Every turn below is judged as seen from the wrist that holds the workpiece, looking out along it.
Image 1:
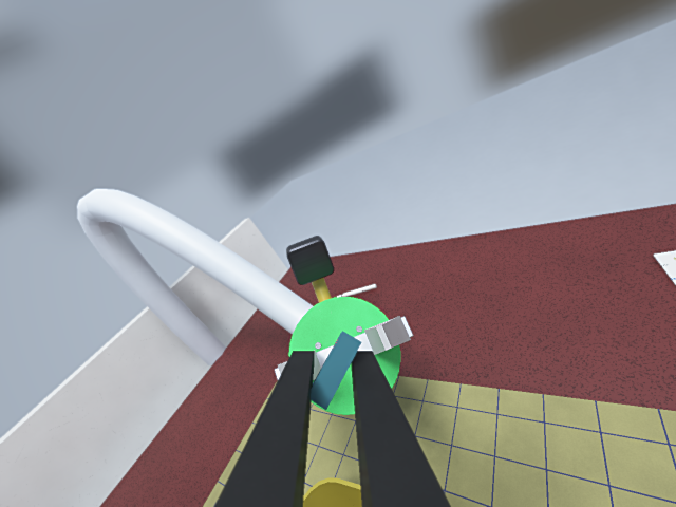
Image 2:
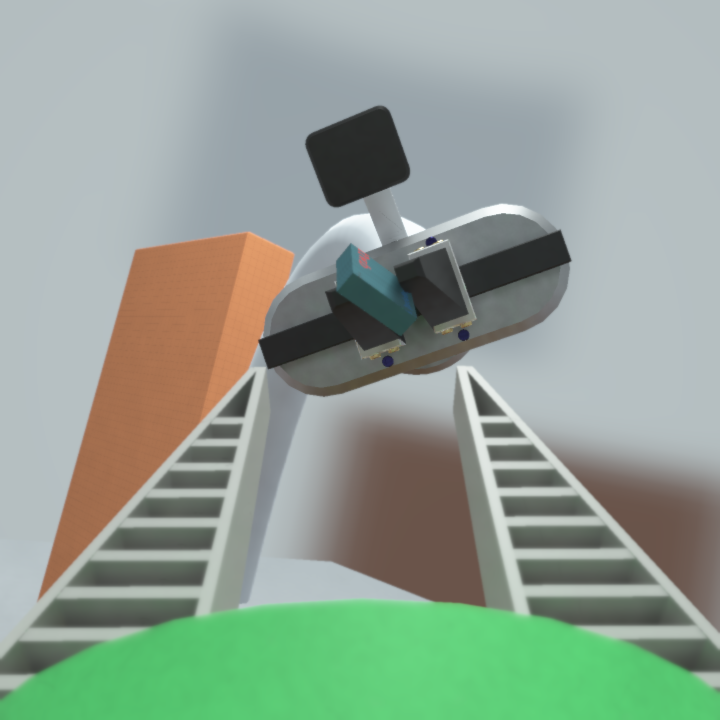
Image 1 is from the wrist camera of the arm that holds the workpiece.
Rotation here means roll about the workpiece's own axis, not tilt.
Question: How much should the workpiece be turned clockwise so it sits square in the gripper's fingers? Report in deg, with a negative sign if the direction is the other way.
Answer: -30
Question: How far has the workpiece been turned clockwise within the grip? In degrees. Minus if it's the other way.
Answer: +30
